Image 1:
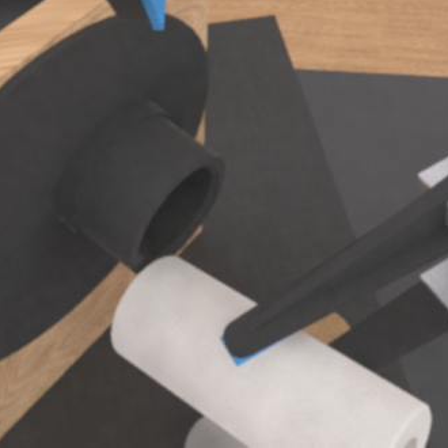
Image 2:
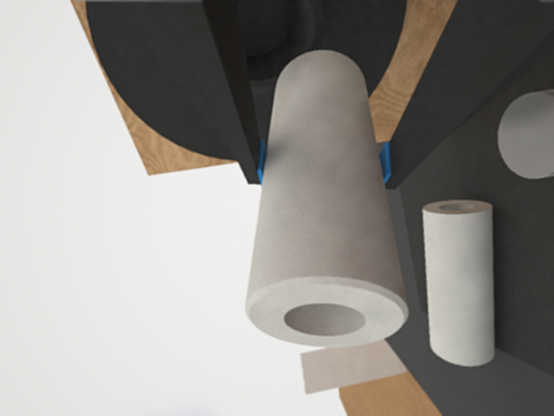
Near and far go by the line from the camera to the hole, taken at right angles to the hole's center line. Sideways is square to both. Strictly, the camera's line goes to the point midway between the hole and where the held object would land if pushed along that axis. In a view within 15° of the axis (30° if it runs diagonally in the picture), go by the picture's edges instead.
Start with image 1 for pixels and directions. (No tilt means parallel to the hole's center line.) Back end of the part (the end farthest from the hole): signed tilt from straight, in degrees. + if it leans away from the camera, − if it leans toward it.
-14°
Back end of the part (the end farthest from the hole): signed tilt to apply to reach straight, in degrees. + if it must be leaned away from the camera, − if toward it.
14°
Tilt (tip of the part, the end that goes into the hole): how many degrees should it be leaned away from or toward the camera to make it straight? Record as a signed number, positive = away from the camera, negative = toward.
-14°
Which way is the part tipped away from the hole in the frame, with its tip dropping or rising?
dropping
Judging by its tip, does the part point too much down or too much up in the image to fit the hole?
down
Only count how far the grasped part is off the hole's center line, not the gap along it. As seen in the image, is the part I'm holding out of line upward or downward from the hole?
downward
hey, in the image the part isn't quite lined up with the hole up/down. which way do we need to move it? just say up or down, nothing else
up
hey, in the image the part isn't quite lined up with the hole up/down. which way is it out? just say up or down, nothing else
down
